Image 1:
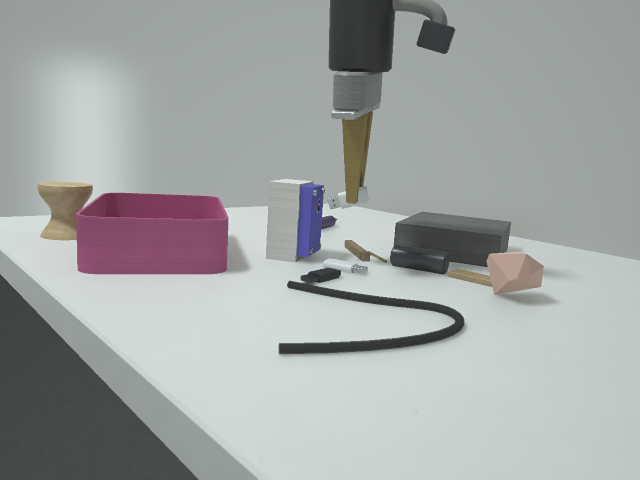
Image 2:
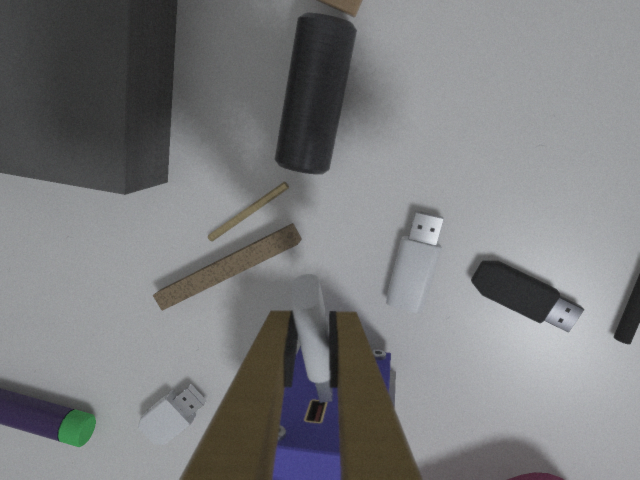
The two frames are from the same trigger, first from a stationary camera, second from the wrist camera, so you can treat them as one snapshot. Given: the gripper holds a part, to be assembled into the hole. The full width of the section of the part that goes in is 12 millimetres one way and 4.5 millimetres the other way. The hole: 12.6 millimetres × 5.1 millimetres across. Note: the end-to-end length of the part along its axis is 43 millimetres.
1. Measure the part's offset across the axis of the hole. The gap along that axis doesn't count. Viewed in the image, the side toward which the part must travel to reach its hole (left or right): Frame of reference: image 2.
Left
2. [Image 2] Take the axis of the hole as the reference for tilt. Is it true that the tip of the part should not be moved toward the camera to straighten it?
No
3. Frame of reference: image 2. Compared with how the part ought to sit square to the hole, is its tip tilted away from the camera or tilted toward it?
Away from the camera
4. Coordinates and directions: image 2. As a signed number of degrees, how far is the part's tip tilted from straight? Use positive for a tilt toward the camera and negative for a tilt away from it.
-18°
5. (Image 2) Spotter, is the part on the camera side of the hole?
Yes
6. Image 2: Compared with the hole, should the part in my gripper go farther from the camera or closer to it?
It should go farther from the camera.
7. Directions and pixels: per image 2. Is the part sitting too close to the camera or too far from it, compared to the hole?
Too close
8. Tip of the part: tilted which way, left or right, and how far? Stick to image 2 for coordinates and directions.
9° to the right
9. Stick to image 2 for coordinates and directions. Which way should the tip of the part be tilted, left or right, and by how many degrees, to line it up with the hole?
Left, 9 degrees
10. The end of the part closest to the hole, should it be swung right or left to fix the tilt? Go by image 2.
It should be swung left.
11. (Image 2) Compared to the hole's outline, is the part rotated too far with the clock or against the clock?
against
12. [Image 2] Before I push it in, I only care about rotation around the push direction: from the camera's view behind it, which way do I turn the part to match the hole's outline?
Clockwise
